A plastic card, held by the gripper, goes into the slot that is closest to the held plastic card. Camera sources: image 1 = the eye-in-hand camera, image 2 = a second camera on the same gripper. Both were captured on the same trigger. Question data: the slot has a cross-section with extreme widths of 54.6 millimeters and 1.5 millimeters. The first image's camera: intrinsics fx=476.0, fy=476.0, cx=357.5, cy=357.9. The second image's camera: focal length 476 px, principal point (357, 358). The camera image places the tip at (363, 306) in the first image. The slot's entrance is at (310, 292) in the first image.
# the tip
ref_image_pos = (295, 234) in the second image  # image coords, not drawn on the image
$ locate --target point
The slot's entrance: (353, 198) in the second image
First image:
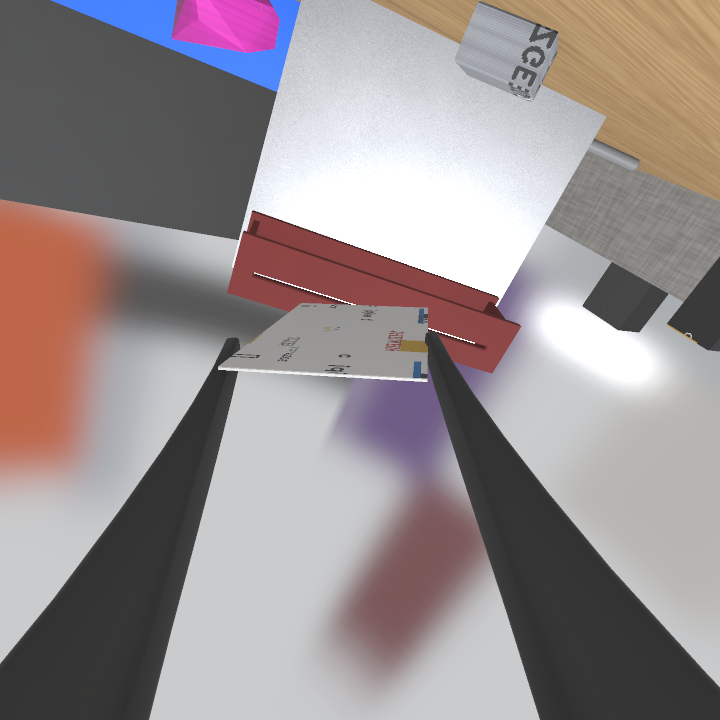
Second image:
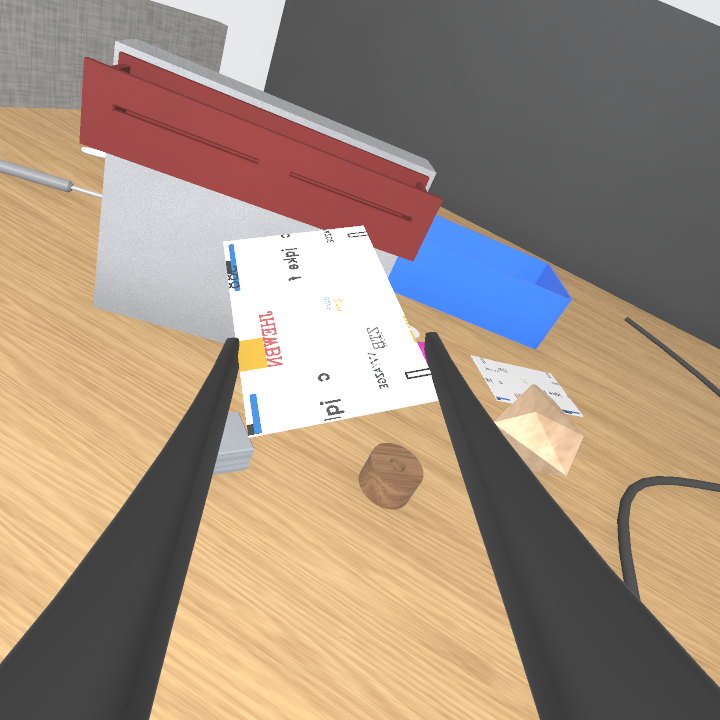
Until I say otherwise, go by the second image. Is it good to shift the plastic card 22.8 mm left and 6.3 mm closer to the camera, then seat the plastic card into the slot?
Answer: Not yet. That move goes the wrong way. Tilt the plastic card's rear end 13 deg left and 13 deg closer to the camera, pivoting on its tip. Turn it 21 deg clockwise, as seen from its rear end. Shift the plastic card 22.8 mm right and 6.3 mm closer to the camera. Then slide it straight in.

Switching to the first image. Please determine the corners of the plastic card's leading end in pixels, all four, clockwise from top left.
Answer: (304, 302), (424, 307), (424, 309), (304, 305)

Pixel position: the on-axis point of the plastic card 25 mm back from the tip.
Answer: (355, 319)

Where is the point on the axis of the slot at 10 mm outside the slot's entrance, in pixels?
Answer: (310, 301)

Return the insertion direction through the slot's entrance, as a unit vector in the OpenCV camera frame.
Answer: [-0.07, -0.53, 0.85]

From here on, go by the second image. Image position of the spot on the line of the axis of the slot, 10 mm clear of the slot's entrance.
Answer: (353, 206)

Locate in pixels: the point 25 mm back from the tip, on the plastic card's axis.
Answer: (307, 275)

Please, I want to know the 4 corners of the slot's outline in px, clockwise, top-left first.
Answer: (293, 174), (410, 218), (408, 221), (292, 177)

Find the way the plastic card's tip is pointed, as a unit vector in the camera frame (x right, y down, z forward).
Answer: [-0.25, -0.74, 0.62]

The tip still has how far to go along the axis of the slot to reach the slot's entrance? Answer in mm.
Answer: 27.1 mm

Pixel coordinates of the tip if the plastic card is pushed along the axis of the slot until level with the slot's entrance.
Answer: (299, 210)

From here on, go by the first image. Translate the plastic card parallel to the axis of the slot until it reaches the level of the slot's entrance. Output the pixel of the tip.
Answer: (359, 281)

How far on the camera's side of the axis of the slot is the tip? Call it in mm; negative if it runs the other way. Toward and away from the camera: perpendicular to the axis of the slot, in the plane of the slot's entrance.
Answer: 3.9

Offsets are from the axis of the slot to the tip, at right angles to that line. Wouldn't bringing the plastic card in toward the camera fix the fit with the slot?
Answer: No
